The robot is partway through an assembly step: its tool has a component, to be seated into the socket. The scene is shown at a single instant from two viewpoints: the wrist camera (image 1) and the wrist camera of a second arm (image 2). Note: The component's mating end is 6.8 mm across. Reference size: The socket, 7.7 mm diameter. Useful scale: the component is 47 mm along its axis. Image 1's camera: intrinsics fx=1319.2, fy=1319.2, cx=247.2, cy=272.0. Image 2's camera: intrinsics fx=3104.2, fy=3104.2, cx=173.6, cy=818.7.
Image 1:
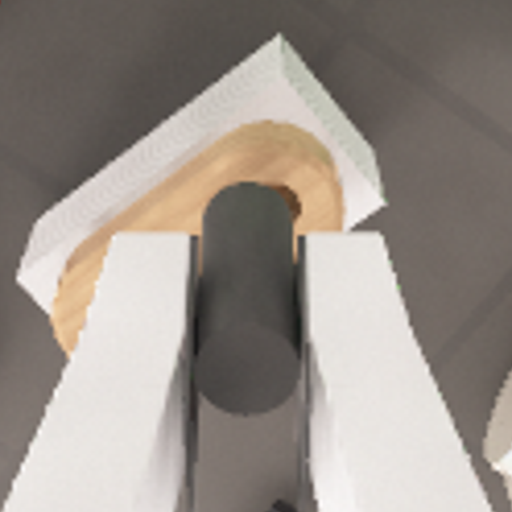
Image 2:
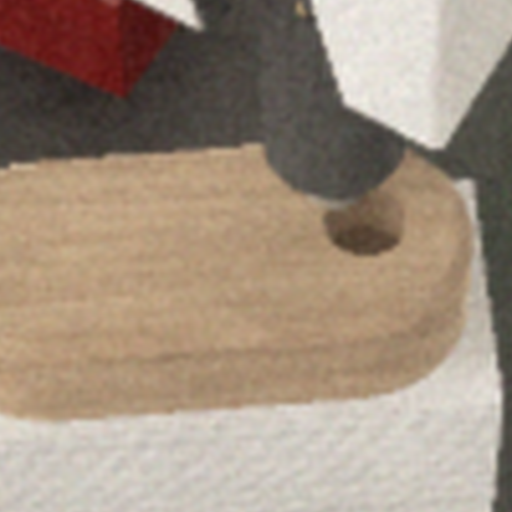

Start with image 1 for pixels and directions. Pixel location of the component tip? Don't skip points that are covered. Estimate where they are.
(247, 208)
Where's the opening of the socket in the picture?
(274, 207)
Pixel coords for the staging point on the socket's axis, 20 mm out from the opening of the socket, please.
(277, 266)
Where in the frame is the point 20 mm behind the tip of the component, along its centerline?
(247, 266)
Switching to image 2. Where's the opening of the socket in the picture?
(366, 221)
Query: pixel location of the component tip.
(333, 183)
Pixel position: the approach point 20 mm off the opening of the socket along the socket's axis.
(370, 72)
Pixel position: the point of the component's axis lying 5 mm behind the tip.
(334, 147)
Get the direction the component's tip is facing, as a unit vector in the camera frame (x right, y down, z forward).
[0.04, 0.45, 0.89]
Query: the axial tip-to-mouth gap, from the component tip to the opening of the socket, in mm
1.9
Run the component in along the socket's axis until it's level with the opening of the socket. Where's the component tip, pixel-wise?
(333, 196)
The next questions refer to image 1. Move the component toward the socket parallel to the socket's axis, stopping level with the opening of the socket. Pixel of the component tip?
(247, 203)
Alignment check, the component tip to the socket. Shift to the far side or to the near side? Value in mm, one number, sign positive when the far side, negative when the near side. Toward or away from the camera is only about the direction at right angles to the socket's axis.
0.9
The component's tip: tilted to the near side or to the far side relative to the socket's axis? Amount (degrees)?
0 degrees
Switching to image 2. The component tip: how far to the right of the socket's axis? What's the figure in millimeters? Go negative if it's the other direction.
-3.0
